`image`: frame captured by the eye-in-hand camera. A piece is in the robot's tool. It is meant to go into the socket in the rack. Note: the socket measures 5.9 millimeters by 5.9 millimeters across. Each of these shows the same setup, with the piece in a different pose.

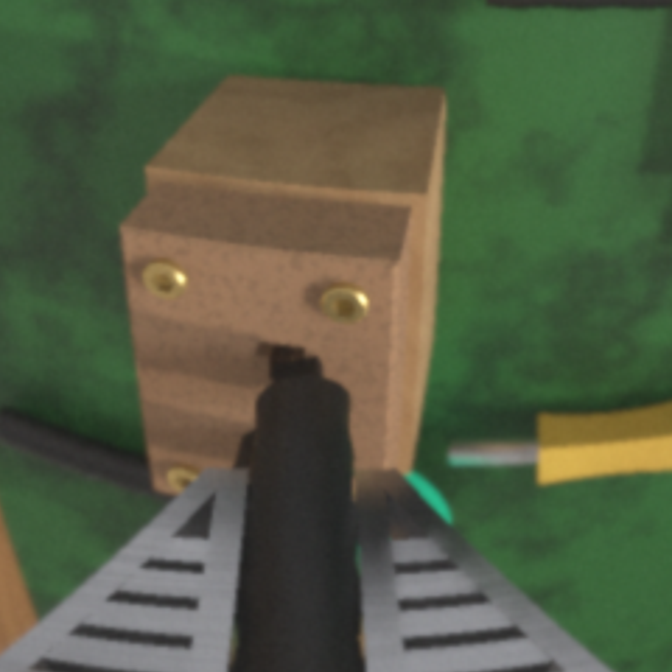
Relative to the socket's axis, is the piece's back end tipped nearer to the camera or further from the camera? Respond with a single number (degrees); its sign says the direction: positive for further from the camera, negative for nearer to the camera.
-3
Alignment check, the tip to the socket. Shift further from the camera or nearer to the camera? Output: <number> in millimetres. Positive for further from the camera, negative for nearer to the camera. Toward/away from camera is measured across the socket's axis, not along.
-0.1
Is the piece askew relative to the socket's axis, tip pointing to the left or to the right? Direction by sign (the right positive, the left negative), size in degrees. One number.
-11
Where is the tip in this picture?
(303,374)

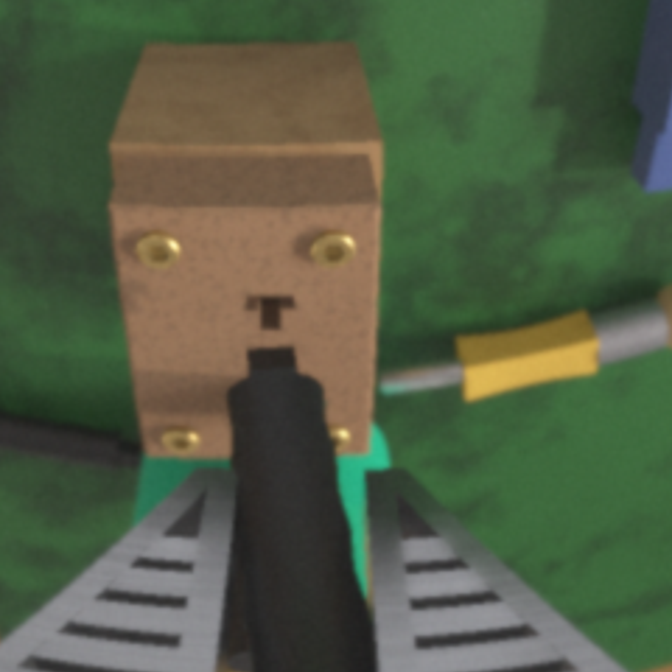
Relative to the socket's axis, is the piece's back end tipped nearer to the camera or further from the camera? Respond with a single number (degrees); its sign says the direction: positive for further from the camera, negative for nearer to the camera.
6
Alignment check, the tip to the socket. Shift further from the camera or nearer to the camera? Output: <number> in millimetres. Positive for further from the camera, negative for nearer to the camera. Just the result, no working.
1.4
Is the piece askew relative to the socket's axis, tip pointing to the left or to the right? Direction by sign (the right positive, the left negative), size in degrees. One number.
-4
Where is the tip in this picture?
(270,360)

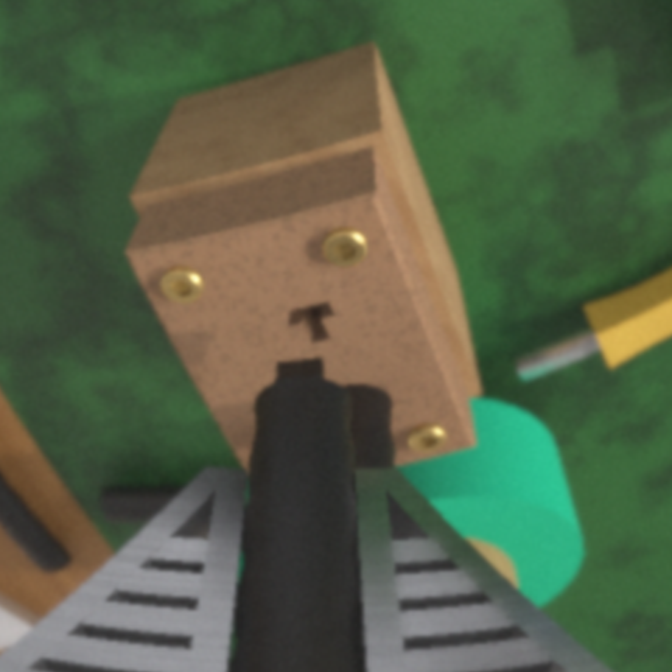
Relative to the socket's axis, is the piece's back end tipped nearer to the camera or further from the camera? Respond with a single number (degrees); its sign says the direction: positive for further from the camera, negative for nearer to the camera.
-1
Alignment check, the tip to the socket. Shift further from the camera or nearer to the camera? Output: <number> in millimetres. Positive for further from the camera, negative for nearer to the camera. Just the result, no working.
-1.0
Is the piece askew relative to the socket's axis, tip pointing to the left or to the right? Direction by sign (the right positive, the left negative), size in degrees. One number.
-2
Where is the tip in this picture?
(303,374)

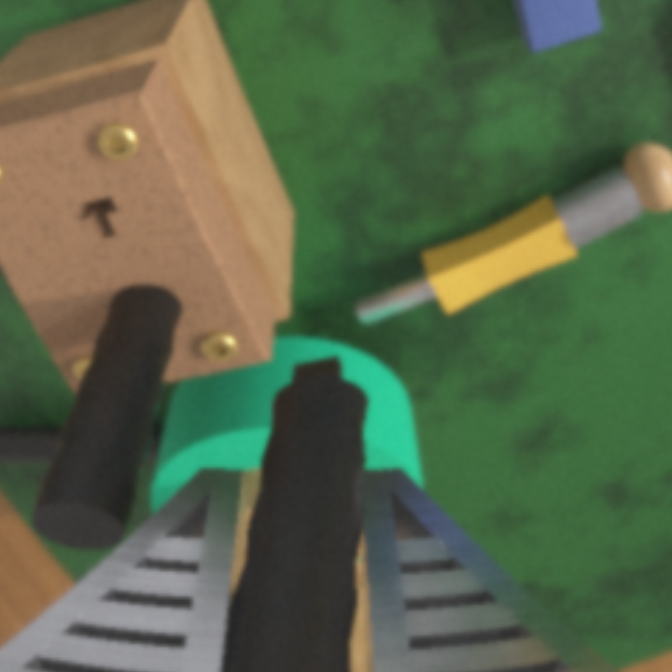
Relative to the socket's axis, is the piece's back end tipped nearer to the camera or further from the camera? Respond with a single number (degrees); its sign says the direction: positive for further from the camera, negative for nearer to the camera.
1
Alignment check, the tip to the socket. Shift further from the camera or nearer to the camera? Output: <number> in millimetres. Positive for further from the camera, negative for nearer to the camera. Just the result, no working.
-2.2
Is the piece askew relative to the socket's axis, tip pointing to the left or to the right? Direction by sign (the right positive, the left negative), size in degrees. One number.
4
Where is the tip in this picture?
(323,374)

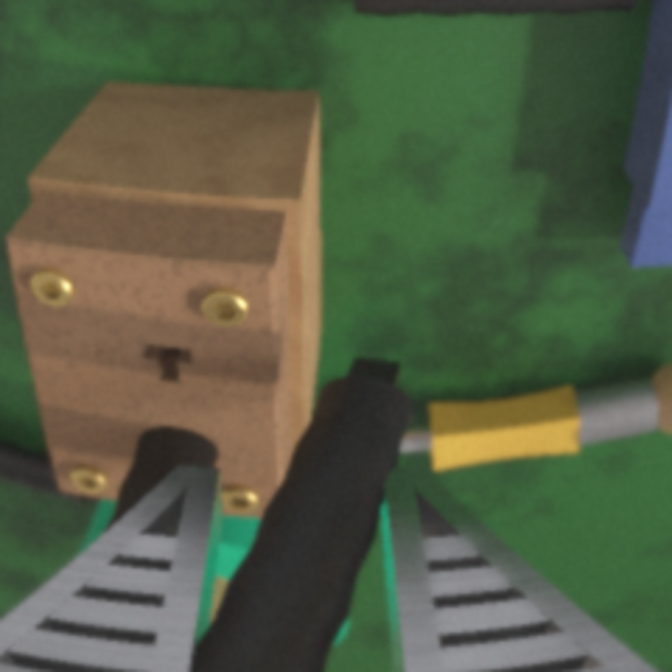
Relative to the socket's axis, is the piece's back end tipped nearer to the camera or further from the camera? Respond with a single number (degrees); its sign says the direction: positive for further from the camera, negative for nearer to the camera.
2
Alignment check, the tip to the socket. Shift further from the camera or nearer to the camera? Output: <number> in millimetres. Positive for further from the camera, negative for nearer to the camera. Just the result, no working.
5.7
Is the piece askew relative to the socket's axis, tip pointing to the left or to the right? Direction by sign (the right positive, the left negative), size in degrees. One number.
12
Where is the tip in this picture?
(377,374)

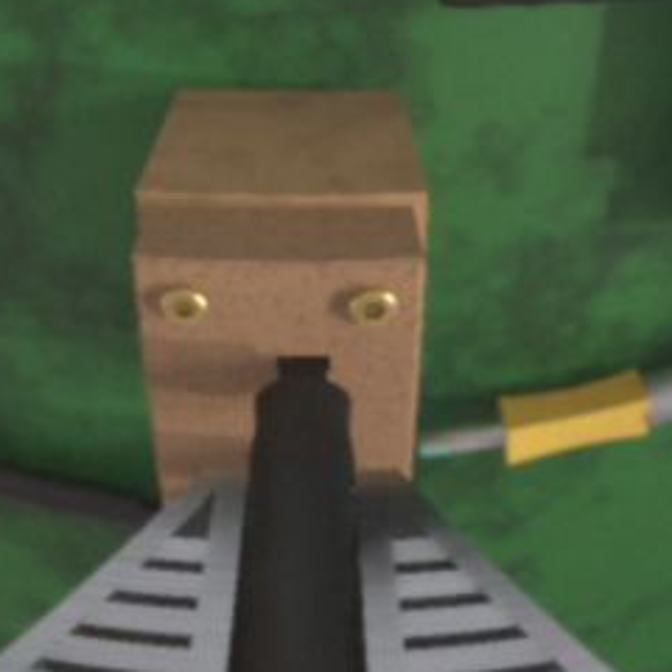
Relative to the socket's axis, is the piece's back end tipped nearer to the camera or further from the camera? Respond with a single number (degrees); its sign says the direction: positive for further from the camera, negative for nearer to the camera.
0
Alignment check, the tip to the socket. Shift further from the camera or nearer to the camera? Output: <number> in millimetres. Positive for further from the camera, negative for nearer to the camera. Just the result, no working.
0.0
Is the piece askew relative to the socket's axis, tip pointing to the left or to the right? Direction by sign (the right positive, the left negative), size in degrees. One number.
0
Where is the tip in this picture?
(303,374)

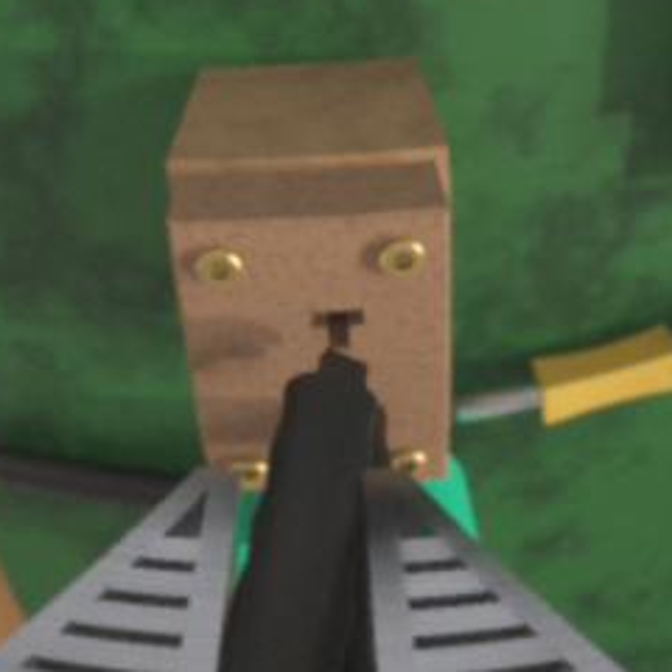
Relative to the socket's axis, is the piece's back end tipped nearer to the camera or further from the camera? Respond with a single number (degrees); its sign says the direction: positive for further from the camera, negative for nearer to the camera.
5
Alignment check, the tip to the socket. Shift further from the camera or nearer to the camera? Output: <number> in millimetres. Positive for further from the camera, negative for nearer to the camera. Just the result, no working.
-1.6
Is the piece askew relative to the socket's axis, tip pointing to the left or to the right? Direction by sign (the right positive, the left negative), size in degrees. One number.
8
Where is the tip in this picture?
(336,367)

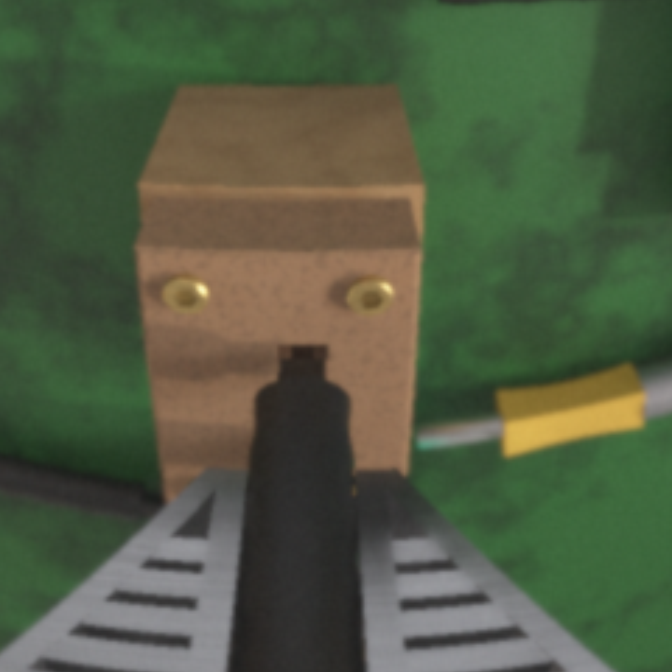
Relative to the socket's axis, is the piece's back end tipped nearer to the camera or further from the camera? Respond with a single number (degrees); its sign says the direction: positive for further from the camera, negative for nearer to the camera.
0
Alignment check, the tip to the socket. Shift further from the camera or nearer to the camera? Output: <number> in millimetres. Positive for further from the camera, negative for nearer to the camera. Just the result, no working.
0.2
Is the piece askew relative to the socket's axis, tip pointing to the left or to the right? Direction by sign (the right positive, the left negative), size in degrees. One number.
0
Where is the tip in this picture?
(302,374)
